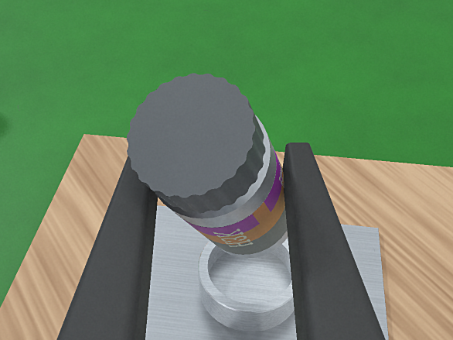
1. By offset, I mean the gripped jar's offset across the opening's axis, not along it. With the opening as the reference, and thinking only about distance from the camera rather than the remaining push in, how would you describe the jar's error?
Closer to the camera than the target

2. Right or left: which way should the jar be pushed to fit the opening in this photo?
It should be pushed to the right.

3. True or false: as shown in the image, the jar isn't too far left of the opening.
False

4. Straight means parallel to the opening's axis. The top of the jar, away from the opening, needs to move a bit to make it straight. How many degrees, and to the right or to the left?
12° to the right

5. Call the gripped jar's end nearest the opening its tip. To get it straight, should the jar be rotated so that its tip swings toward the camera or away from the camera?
Toward the camera

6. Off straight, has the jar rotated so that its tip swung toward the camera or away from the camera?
Away from the camera

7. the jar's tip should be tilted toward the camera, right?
yes
